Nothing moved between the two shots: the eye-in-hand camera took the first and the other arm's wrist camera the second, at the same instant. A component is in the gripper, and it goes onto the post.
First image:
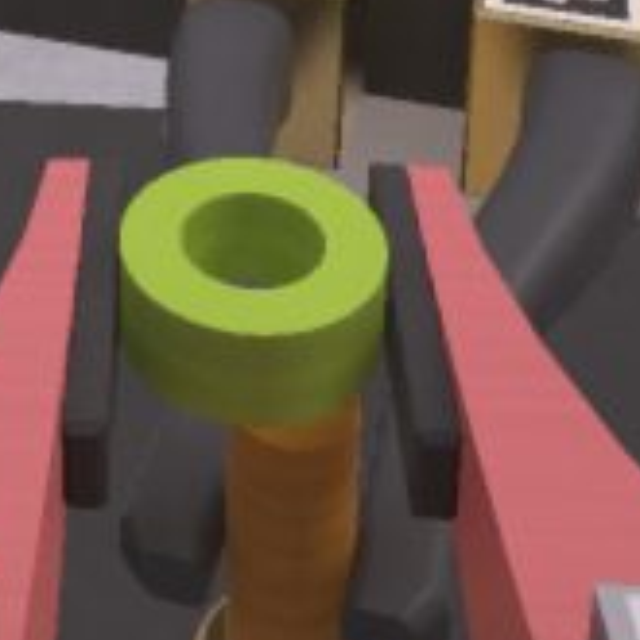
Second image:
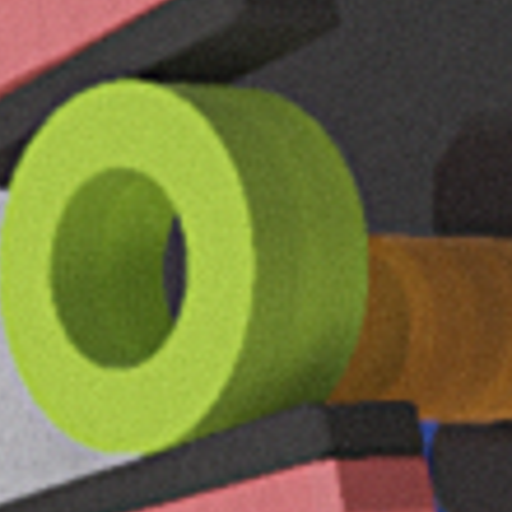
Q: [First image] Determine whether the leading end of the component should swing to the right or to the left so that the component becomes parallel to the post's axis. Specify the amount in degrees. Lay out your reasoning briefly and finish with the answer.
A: Leading end at (249, 328)
10 mm back along its center line: (254, 187)
If it were straight, that would be at (251, 190)
The difference has a component of 2.8 px to the right
At about 17.31 px/mm, that's 2.8 / 17.31 = 0.2 mm
Its rear end leans asin(0.2 / 10) = 1° that way, so its leading end points to the left
Answer: 1° right
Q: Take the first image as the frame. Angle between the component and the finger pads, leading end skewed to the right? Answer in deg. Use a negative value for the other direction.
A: -1
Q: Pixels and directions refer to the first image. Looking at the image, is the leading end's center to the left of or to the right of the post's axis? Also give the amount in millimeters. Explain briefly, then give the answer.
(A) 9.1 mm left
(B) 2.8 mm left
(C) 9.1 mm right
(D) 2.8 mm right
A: Leading end at (249, 328), post at (294, 386)
Gap along the axis ≈ 5.1 mm
Pushed straight on, it lands at (248, 396)
Its miss has a component of 45.7 px to the left
Scale that way ≈ 16.41 px/mm
Offset = 45.7 / 16.41 = 2.8 mm
Answer: B
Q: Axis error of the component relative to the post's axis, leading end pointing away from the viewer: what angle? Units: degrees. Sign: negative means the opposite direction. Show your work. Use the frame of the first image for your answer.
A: Leading end at (249, 328)
10 mm back along its center line: (254, 187)
If it were straight, that would be at (251, 190)
The difference has a component of 3.3 px away from the viewer
At about 11.16 px/mm, that's 3.3 / 11.16 = 0.3 mm
Its rear end leans asin(0.3 / 10) = 2° that way, so its leading end points toward the viewer
Answer: -2
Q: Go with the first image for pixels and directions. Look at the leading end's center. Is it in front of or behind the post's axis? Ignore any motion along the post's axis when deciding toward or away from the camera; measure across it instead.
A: in front
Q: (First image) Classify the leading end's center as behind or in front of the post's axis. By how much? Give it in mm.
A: 1.0 mm in front
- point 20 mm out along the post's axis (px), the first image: (301, 110)
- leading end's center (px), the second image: (232, 269)
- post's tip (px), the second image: (350, 328)
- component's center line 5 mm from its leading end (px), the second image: (142, 268)
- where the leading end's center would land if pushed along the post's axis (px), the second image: (323, 271)
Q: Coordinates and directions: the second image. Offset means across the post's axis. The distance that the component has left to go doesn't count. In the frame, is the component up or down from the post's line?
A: It's up from the line in the frame.
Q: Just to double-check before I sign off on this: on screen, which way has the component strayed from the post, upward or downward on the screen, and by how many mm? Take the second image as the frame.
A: Upward, 2.5 mm
